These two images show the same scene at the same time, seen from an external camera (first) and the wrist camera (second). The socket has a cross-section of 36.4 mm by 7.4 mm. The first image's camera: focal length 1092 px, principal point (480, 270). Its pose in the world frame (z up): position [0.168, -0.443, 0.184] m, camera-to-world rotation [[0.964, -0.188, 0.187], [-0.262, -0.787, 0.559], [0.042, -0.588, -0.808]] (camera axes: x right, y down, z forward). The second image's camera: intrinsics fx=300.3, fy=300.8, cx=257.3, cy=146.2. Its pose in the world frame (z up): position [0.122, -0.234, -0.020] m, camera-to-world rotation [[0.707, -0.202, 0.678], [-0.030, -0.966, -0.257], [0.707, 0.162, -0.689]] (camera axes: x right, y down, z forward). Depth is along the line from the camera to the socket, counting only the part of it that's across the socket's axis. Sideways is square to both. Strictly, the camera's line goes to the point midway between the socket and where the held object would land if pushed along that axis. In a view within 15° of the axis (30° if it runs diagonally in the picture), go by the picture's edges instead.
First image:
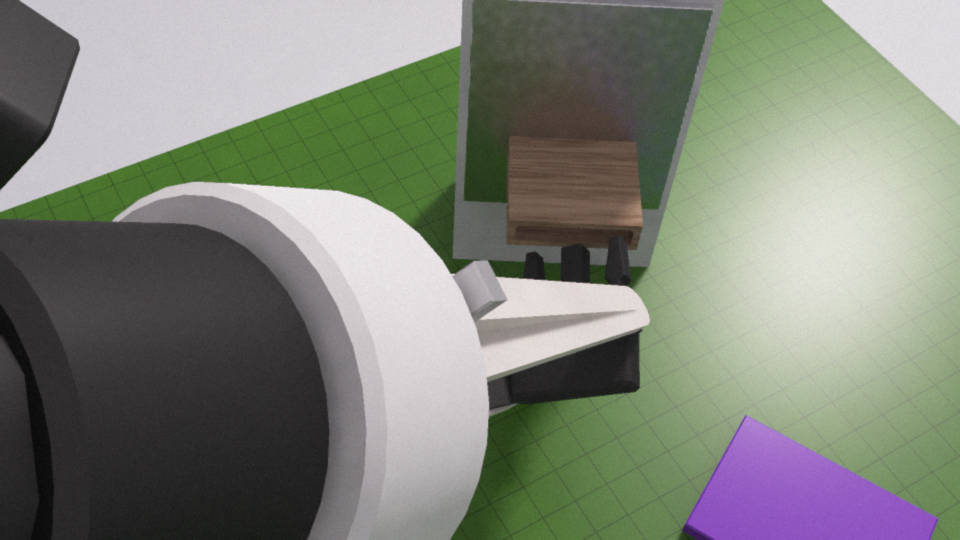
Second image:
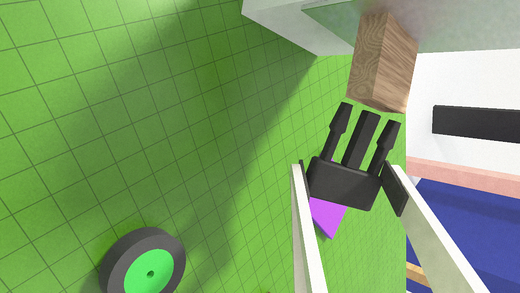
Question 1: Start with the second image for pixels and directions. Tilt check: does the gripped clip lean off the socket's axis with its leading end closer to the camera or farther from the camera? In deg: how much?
closer, 4°
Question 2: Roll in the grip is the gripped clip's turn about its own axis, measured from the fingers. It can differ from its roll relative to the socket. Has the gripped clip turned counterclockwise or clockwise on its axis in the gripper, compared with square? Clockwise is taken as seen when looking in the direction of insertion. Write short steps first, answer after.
Across its leading end, its midline runs from (344, 102) to (397, 122)
Square in the fingers, that would run from (341, 101) to (401, 123)
So it's rolled about 12° clockwise
Final answer: clockwise
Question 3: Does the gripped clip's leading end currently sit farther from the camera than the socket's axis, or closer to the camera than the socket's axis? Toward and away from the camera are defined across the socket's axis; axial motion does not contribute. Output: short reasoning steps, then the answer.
The second image: leading end at (371, 112), socket at (377, 106)
The first image: leading end at (575, 248), socket at (573, 235)
Let g be the gap along the axis, d the offset away from the second image's camera, and s the offset to the right in the second image
s ≈ -1.9 mm
In the second image it looks 3.3 mm out along the axis: 0.99 g + 0.14 d = 3.3
In the first image it looks 0.5 mm across the axis (right is positive): 0.85 d + 0.52 s = 0.5
Solving: g = 3.1 mm, d = 1.8 mm
Final answer: farther
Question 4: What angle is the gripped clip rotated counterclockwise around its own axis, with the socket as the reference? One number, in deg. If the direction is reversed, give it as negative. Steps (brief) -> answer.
Across its leading end, its midline runs from (344, 102) to (397, 122)
Matched to the socket, that would run from (357, 105) to (384, 118)
So it's rolled about 31° counterclockwise
Final answer: 31
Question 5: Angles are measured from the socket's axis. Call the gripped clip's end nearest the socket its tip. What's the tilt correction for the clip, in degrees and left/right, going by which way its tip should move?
11° left
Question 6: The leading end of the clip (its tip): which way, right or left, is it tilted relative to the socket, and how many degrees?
Right, 11°
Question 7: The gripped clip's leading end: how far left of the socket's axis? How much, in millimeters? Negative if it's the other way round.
1.9
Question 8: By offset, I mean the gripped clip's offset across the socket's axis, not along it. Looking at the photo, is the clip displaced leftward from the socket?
Yes
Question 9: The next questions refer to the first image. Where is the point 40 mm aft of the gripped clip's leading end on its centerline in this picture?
(573, 371)
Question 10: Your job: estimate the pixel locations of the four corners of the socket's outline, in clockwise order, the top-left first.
(515, 225), (634, 230), (630, 245), (514, 240)
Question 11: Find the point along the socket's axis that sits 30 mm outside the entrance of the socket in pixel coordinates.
(576, 316)
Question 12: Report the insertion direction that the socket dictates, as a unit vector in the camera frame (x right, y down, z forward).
[0.02, -0.81, 0.59]
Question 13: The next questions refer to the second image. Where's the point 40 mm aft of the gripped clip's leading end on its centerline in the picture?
(340, 188)
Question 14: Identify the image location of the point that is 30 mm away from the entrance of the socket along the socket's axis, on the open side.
(365, 168)
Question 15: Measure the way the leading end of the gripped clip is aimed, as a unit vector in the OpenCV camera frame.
[0.33, -0.93, -0.18]
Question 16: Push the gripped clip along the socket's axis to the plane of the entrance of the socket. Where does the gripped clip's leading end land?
(373, 105)
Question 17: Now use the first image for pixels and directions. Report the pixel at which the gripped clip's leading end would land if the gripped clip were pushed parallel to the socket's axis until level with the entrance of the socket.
(575, 240)
